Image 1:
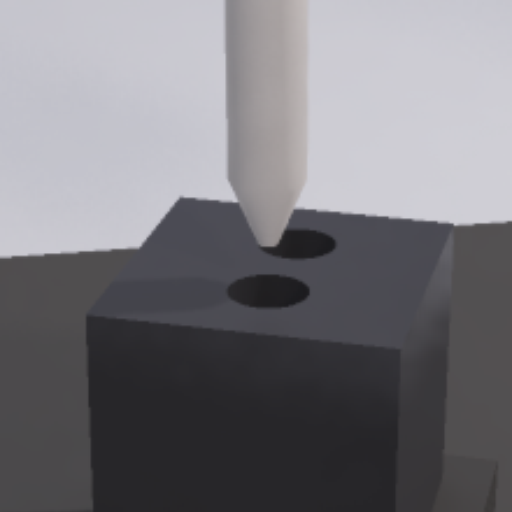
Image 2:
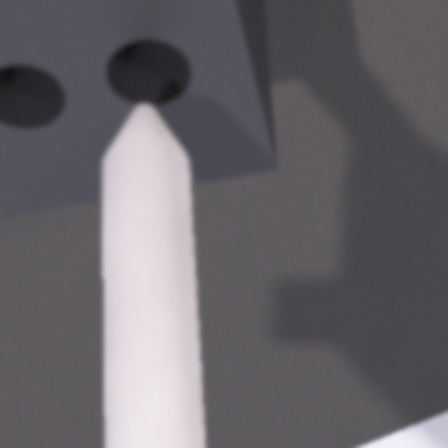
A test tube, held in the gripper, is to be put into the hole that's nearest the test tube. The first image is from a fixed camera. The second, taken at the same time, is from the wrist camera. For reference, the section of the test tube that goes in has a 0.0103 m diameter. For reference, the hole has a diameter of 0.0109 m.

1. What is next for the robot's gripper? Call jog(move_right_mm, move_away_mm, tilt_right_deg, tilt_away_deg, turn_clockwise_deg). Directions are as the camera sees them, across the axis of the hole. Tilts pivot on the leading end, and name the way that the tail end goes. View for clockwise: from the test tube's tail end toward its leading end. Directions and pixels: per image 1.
jog(0.1, -0.7, 1, 1, 0)

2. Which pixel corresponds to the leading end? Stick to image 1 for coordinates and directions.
[268, 243]

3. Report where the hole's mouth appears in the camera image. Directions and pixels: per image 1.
[268, 291]

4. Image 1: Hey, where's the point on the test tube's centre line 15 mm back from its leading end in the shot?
[267, 135]

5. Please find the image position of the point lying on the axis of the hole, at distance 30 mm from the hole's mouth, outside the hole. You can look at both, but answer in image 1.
[269, 72]

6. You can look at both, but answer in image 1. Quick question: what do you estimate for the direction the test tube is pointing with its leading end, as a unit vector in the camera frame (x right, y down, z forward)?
[-0.01, 0.91, 0.42]

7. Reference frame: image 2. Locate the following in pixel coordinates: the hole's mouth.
[148, 73]

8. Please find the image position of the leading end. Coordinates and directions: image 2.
[144, 112]

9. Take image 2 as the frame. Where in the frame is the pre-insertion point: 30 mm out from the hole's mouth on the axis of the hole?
[149, 255]

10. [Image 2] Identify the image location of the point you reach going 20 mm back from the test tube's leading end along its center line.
[148, 234]

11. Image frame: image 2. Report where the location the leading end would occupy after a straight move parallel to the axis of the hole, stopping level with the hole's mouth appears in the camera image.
[144, 76]

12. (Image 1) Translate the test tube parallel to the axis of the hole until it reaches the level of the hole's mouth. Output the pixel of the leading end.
[267, 289]

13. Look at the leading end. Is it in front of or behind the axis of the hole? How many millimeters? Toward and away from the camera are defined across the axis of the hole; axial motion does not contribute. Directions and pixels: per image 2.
behind, 0.4 mm
